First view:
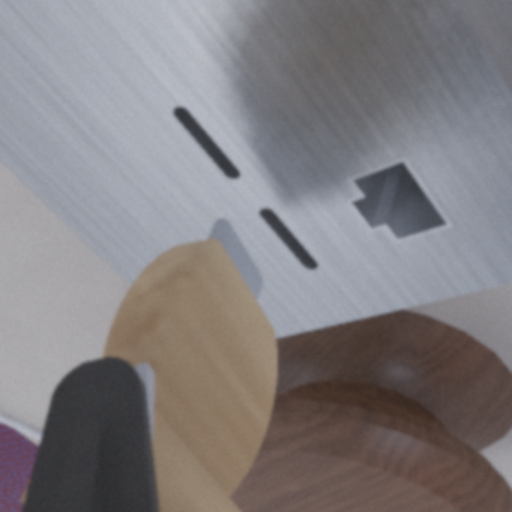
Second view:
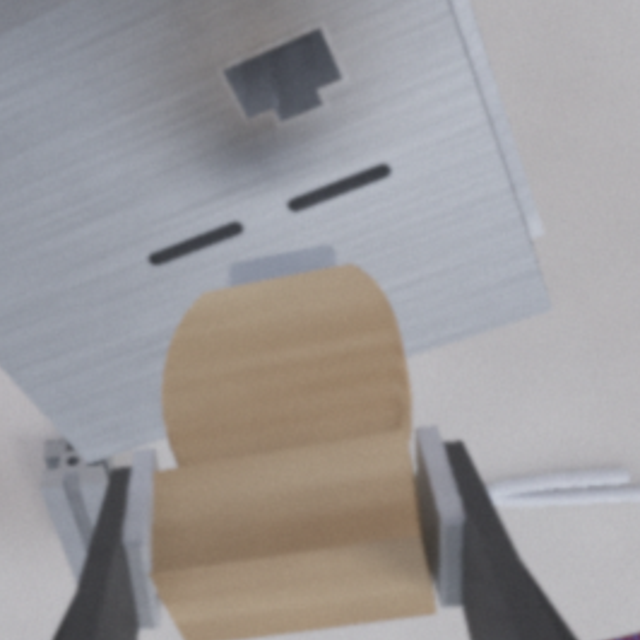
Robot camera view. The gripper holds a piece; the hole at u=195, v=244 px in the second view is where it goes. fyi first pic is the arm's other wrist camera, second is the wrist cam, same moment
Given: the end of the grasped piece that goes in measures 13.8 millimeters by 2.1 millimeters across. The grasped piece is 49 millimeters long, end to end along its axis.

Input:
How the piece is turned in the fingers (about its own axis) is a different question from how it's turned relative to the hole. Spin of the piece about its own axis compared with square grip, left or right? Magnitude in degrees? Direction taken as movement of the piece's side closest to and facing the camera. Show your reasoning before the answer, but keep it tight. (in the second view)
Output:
Across its tip, its midline runs from (231, 269) to (332, 249)
Square in the fingers, that would run from (229, 263) to (333, 256)
So it's rolled about 9° left
Final answer: 9° left
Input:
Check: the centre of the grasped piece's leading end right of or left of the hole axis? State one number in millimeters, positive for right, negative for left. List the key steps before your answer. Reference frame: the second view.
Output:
Tip at (281, 259), hole at (195, 244)
Gap along the axis ≈ 9.7 mm
Pushed straight in, it lands at (277, 210)
Its miss has a component of 83.5 px right
Scale that way ≈ 7.61 px/mm
Offset = 83.5 / 7.61 = 11.0 mm
Final answer: 11.0
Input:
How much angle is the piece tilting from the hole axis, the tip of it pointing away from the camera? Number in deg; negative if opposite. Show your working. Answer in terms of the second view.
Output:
Tip at (281, 259)
30 mm back along its center line: (289, 444)
If it were straight, that would be at (295, 446)
The difference has a component of 1.7 px toward the camera
At about 6.06 px/mm, that's 1.7 / 6.06 = 0.3 mm
Its back end leans asin(0.3 / 30) = 1° that way, so its tip points away from the camera
Final answer: 1
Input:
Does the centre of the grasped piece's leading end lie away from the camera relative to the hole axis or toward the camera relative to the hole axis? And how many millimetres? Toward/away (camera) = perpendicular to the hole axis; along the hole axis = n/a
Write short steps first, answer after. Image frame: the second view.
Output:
The second view: tip at (281, 259), hole at (195, 244)
The first view: tip at (240, 251), hole at (207, 144)
Let g be the gap along the axis, d the offset away from the second view's camera, and s the offset to the right in the second view
s ≈ 11.0 mm
In the second view it looks 1.8 mm out along the axis: 0.64 g + 0.77 d - 0.04 s = 1.8
In the first view it looks 10.2 mm across the axis (right is positive): -0.84 d + 0.54 s = 10.2
Solving: g = 9.6 mm, d = -5.1 mm
Final answer: 5.1 mm toward
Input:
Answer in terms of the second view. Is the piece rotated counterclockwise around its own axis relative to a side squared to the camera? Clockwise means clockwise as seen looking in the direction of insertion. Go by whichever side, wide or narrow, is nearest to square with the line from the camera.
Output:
Yes
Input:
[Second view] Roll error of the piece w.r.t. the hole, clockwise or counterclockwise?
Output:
Clockwise
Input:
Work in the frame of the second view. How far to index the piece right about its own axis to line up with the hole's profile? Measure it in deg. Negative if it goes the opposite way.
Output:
-11
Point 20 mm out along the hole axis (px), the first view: (161, 251)
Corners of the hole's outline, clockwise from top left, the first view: (169, 111), (183, 104), (243, 175), (230, 181)
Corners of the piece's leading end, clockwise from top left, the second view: (229, 263), (330, 243), (333, 255), (233, 275)
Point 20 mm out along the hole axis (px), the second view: (195, 351)
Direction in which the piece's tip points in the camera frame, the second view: [0.00, -0.76, 0.65]
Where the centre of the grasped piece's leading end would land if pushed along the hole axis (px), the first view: (259, 201)
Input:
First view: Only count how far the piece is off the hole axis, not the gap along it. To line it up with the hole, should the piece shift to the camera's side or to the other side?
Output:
the camera's side
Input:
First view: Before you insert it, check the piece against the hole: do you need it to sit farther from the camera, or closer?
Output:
Closer
